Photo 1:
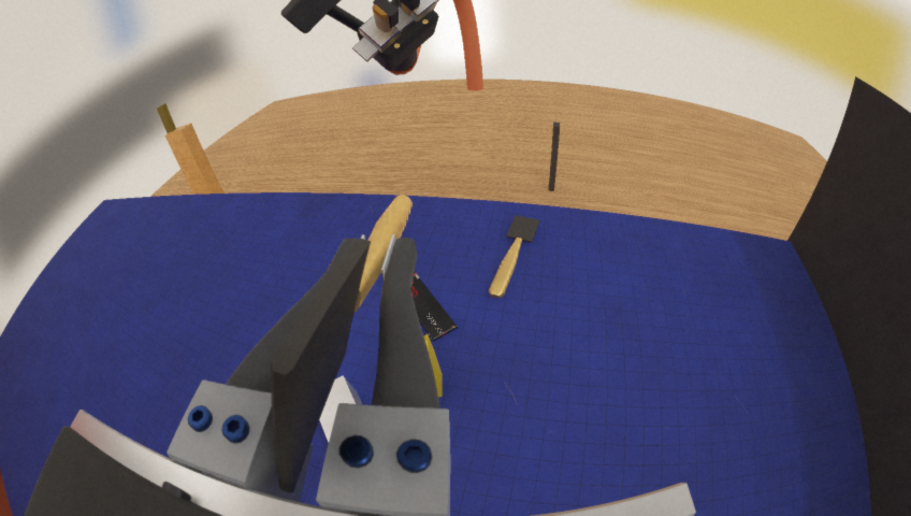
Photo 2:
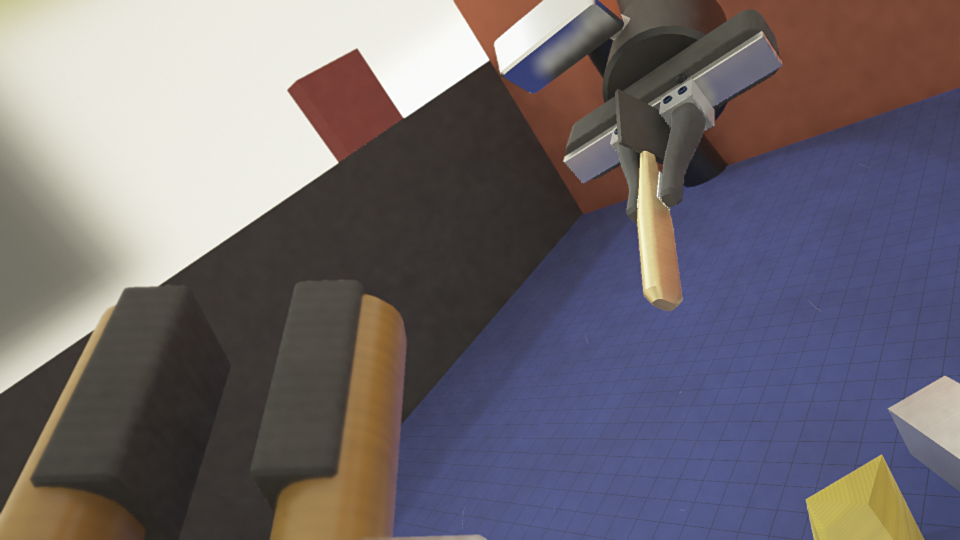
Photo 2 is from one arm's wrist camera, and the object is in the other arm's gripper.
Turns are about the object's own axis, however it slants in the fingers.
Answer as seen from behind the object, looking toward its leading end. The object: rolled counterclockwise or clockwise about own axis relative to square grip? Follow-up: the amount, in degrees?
Clockwise, 19°

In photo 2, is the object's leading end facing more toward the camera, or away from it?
Toward

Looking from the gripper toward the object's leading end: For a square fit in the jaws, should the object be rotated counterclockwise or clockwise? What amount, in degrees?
Counterclockwise, 19°
